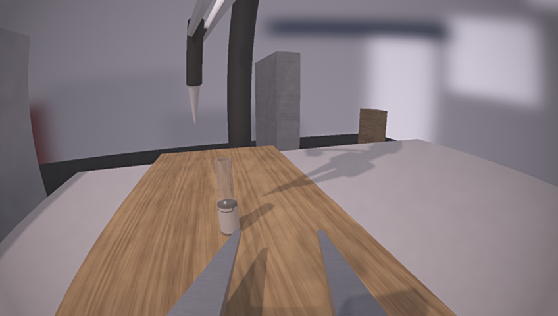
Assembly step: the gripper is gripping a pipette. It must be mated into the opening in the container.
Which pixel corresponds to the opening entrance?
(222, 159)
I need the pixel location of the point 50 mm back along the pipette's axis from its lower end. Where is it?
(194, 71)
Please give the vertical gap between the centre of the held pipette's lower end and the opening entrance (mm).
36 mm
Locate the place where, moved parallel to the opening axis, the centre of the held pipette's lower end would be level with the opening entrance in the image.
(198, 158)
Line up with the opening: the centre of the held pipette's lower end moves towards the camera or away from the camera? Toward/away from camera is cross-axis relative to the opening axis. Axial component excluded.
Towards
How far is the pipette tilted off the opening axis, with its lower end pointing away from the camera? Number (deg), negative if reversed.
+12
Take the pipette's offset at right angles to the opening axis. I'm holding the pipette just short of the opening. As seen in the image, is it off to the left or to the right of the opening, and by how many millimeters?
To the left, 24 mm
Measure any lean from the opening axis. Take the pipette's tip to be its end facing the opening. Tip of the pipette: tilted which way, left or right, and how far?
2° to the left
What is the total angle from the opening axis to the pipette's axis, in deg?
12°
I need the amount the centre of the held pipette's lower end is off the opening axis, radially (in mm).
27 mm
